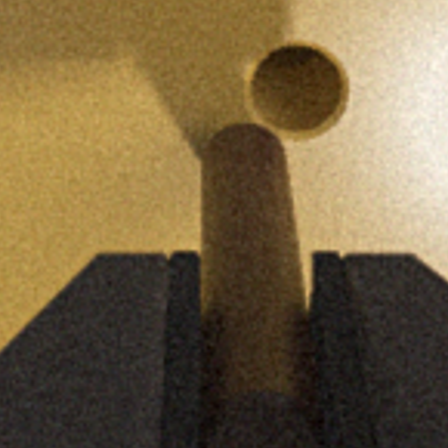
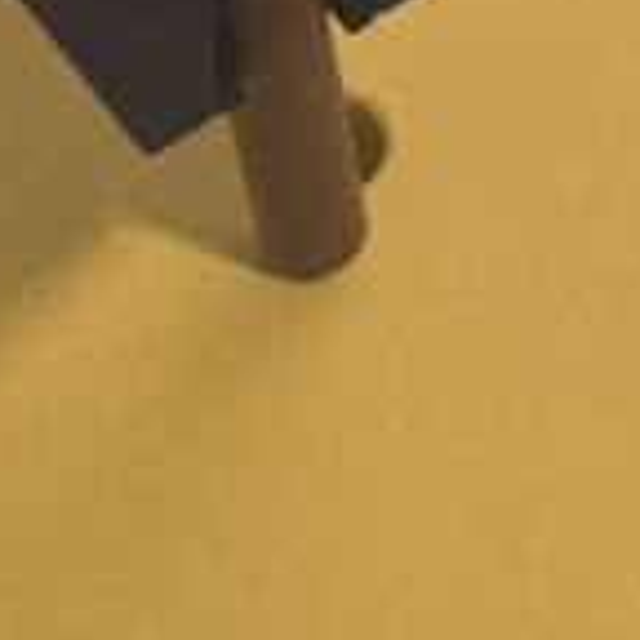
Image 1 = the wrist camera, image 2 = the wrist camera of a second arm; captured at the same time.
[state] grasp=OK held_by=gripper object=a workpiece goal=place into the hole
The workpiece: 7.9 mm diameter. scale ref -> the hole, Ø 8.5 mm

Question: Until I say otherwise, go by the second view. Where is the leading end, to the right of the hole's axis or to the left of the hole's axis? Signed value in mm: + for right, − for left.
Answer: -2.1
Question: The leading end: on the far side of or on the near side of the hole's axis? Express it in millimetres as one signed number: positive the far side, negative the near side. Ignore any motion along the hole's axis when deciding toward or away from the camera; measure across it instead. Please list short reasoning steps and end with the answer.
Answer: The second view: leading end at [313, 230], hole at [325, 143]
The first view: leading end at [244, 160], hole at [296, 91]
Let g be the gap along the axis, d the offset away from the second view's camera, and s the offset to the right in the second view
s ≈ -2.1 mm
In the second view it looks -5.9 mm out along the axis: 0.48 g + 0.88 d + 0.01 s = -5.9
In the first view it looks 5.4 mm out along the axis: 0.36 g - 0.79 d + 0.49 s = 5.4
Solving: g = 1.5 mm, d = -7.5 mm
=> -7.5
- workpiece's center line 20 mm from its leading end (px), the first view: [251, 265]
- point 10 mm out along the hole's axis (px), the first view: [303, 133]
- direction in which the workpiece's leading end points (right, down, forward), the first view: [0.00, -0.19, 0.98]
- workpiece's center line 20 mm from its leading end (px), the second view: [283, 94]
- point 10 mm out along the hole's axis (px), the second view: [311, 75]
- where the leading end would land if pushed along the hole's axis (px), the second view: [315, 239]
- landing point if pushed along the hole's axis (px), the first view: [244, 154]
